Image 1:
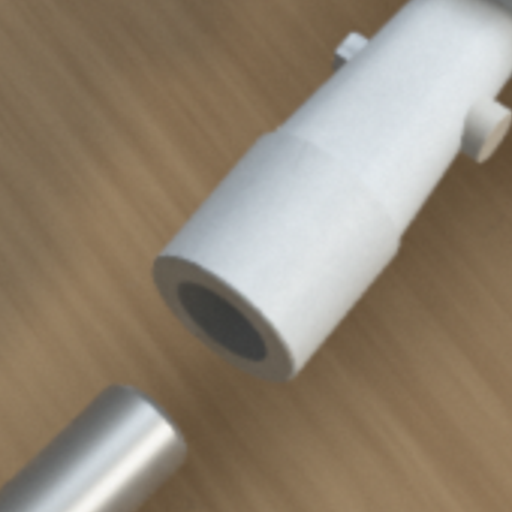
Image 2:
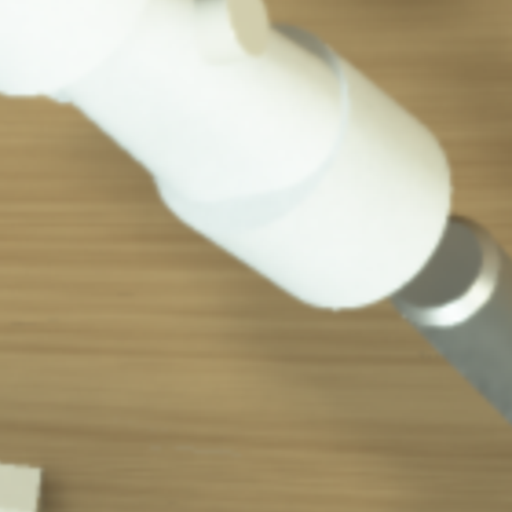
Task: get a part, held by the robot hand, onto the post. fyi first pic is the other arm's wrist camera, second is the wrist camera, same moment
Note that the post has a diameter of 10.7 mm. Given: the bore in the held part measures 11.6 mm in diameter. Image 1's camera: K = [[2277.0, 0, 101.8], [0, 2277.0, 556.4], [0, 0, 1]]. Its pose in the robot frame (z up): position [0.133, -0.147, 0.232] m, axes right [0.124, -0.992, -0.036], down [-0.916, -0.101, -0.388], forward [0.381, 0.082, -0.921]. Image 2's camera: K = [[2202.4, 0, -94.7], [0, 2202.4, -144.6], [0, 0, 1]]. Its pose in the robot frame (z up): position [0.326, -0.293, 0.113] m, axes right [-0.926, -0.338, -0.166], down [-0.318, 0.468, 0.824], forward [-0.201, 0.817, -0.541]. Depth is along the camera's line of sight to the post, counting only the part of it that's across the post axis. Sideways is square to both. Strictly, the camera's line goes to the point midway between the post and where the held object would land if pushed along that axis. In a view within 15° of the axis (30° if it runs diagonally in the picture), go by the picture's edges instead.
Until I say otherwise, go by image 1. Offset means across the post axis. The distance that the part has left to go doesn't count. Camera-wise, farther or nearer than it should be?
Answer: Farther

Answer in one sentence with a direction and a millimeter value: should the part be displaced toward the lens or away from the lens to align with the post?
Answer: It should be displaced 0.7 mm toward the lens.

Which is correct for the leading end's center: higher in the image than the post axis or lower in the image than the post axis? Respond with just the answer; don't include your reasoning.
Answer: Higher

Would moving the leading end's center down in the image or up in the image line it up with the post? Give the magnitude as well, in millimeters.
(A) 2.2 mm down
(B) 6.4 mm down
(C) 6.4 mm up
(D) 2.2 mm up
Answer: A

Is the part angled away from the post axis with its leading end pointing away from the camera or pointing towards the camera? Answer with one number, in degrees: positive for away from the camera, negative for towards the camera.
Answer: 1.4

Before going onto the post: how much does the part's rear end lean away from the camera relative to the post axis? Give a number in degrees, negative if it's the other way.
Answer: -1.4
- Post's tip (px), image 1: (152, 417)
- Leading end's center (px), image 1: (221, 321)
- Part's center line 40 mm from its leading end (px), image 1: (454, 44)
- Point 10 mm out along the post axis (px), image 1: (221, 351)
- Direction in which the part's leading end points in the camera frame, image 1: [-0.62, 0.75, -0.23]
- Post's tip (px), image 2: (436, 264)
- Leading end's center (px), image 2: (354, 206)
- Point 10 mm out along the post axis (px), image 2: (391, 215)
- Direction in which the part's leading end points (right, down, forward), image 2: [0.62, 0.47, 0.63]
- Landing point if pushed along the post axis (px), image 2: (411, 267)
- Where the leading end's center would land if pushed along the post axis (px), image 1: (136, 403)
